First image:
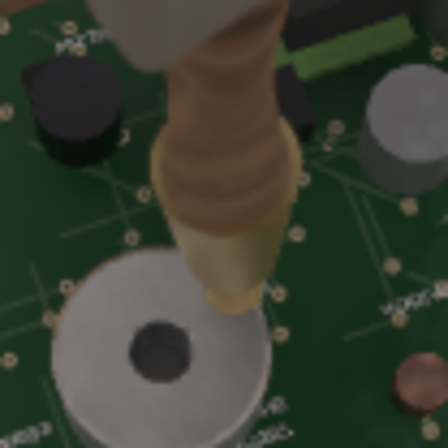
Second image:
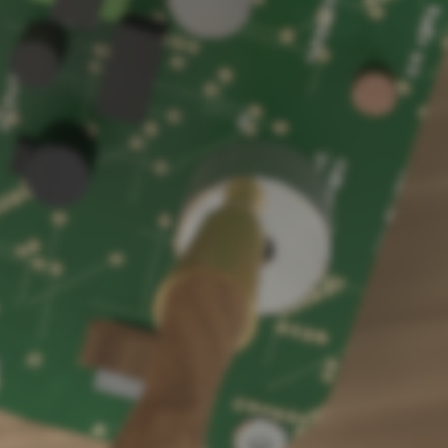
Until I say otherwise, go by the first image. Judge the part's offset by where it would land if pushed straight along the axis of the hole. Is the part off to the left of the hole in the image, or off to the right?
It's off to the right.
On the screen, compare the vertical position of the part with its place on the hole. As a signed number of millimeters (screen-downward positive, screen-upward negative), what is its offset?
-4 mm
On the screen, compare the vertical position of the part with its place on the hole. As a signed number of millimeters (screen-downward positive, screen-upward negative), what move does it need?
+4 mm
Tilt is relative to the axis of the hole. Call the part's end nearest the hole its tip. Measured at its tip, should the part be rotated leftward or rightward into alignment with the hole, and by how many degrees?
Leftward, 3°
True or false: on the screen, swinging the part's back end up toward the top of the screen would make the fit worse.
True
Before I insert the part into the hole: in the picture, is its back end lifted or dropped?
Lifted
